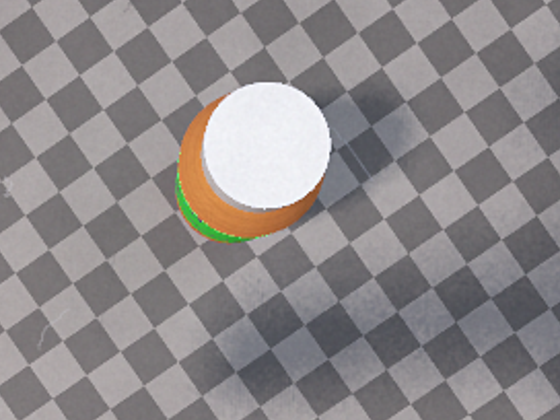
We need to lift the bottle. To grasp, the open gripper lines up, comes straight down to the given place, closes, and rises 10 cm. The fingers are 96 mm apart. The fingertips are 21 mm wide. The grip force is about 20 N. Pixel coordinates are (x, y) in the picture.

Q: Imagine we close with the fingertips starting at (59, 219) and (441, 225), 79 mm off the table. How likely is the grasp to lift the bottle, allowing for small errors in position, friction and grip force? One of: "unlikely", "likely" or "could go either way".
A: could go either way
